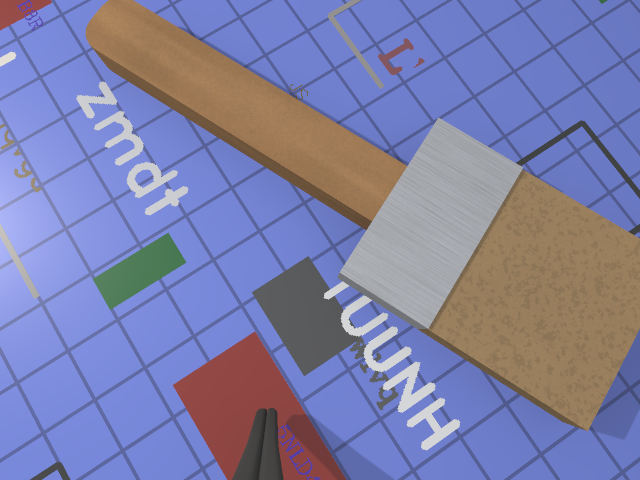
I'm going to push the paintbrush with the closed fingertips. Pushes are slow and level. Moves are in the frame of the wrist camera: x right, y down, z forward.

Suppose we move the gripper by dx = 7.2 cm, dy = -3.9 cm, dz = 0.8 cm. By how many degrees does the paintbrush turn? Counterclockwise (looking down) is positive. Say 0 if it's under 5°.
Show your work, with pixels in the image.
The push goes from (267, 414) to (538, 257).
In the image, it goes mostly right.
The center of mass is at (400, 207).
The push's line passes below the center of mass.
Pushing right, below the center of mass, turns it counterclockwise.
Answer: 21

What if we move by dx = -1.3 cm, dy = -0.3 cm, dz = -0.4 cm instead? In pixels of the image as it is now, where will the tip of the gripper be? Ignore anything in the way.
(211, 408)
